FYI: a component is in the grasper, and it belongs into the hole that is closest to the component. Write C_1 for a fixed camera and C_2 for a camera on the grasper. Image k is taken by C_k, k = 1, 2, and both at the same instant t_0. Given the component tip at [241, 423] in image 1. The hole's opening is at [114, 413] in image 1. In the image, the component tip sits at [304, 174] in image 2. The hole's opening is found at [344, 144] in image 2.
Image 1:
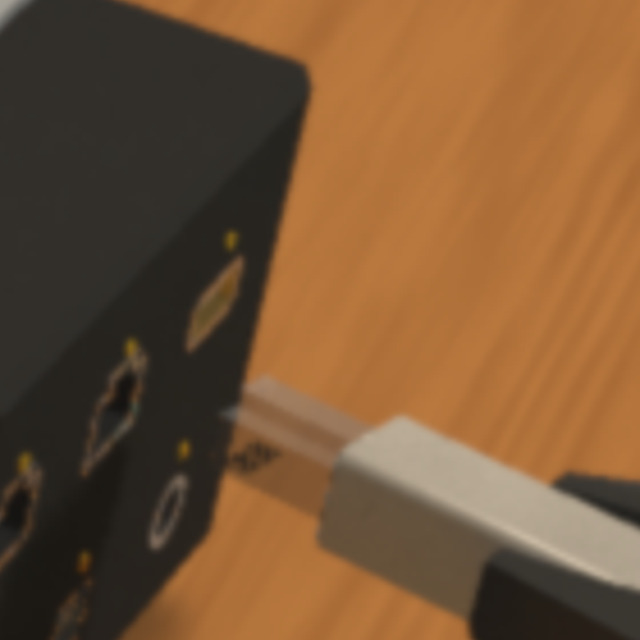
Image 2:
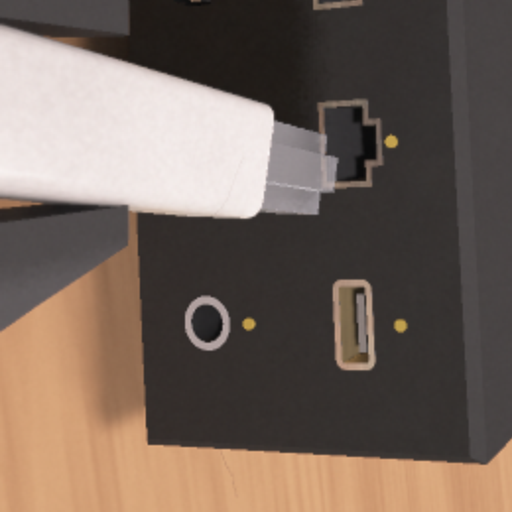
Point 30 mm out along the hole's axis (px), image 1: [367, 509]
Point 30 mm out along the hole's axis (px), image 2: [199, 151]
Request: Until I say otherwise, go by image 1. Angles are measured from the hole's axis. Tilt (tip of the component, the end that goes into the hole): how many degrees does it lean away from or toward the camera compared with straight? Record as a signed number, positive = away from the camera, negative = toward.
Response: 10°
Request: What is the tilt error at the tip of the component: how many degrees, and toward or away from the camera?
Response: 10° away from the camera
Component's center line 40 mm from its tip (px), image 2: [36, 124]
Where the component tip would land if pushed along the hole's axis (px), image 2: [356, 169]
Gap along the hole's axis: 13 mm
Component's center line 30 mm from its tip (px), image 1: [476, 538]
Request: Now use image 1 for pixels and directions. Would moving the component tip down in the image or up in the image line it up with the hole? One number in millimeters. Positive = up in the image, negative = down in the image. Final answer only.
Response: -4
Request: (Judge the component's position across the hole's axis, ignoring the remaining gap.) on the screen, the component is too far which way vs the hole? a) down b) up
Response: b
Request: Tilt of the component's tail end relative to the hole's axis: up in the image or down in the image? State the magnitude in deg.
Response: Down, 5°
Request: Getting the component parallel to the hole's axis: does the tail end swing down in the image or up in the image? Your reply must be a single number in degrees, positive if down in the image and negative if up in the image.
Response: -5
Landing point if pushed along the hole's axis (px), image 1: [132, 382]
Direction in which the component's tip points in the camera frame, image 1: [-0.73, -0.39, 0.56]
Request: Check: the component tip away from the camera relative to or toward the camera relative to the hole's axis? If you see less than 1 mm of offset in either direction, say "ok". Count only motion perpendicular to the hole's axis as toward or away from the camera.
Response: Away
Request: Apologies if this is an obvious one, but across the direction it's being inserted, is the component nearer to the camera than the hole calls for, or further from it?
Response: further
